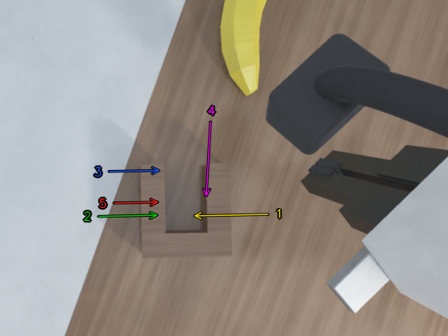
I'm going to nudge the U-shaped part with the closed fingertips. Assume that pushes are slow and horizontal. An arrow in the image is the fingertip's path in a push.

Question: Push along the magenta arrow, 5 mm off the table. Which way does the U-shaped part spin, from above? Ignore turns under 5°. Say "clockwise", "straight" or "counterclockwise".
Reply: clockwise
